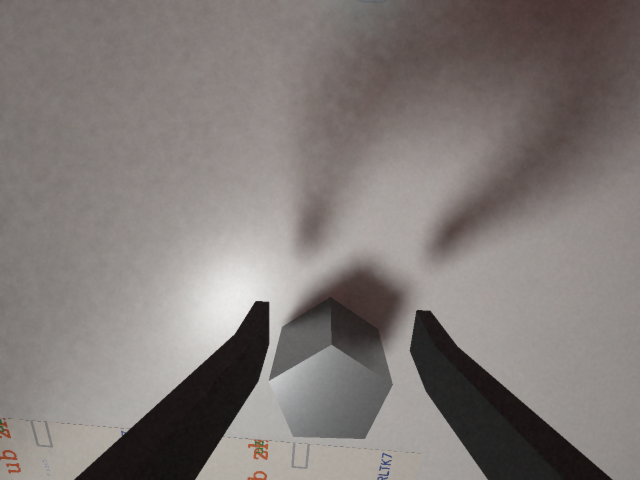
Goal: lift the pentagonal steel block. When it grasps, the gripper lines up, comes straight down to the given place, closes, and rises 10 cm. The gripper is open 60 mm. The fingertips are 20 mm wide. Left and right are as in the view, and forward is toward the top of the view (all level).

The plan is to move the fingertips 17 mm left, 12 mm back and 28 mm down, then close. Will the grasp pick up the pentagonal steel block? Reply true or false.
false

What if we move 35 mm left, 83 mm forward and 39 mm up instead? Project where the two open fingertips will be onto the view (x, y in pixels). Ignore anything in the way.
(57, 90) and (332, 105)

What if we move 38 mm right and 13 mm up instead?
(363, 343) and (523, 352)

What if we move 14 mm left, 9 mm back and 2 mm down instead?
(239, 338) and (377, 346)
